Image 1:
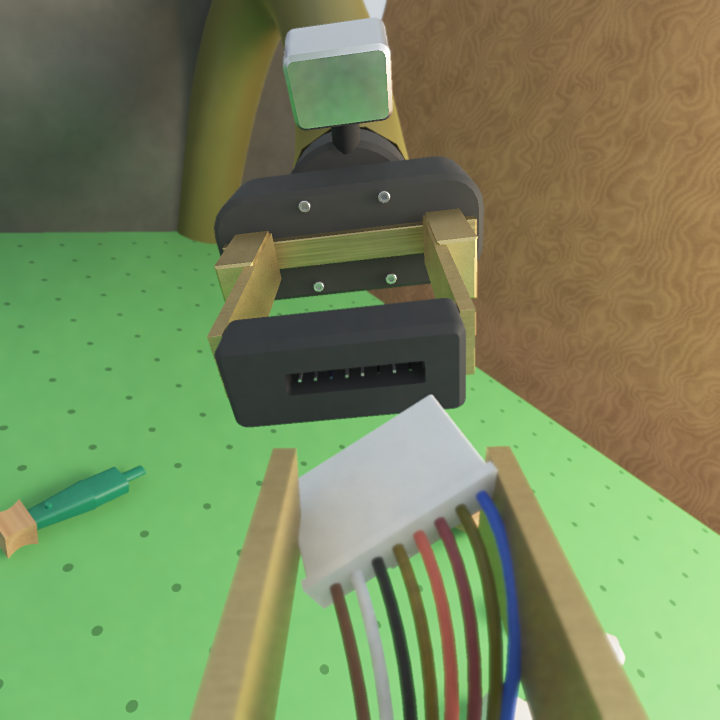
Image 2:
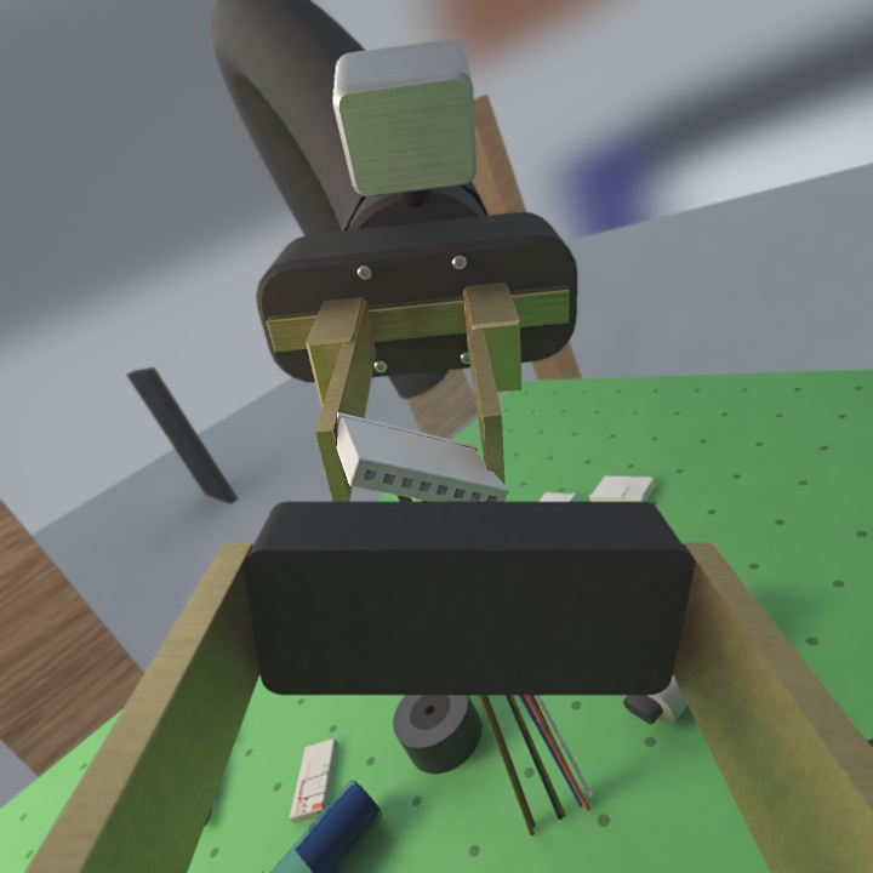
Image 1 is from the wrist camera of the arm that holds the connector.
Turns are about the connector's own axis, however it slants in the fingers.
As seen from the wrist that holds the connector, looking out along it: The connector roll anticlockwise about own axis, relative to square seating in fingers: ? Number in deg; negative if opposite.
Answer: 27
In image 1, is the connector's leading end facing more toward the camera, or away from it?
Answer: Away
